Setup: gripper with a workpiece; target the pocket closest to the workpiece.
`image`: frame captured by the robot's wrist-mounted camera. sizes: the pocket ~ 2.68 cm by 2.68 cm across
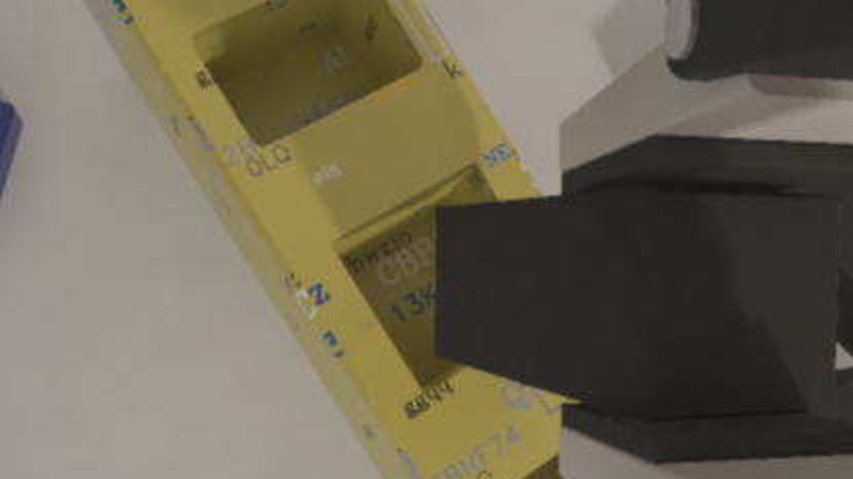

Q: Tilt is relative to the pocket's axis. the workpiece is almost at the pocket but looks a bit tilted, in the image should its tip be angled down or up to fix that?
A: its tip should be angled down.
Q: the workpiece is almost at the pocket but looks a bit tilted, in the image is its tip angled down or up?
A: its tip is angled up.
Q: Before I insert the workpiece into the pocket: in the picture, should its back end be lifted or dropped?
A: Lifted
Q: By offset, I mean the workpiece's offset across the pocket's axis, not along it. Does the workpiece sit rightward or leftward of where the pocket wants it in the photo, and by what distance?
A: Rightward, 4.8 mm
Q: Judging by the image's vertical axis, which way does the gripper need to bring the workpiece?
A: Up
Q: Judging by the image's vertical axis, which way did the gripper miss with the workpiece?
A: Down
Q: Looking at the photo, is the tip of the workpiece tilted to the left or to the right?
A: To the left.
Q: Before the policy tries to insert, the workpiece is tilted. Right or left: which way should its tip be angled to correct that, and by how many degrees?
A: Right, 7 degrees
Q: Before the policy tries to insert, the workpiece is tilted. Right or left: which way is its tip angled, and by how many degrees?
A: Left, 7 degrees
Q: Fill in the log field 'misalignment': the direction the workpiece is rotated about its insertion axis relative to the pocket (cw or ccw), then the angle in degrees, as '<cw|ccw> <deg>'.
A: cw 30
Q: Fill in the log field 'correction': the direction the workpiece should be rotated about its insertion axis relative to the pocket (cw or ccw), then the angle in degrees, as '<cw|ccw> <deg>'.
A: ccw 30
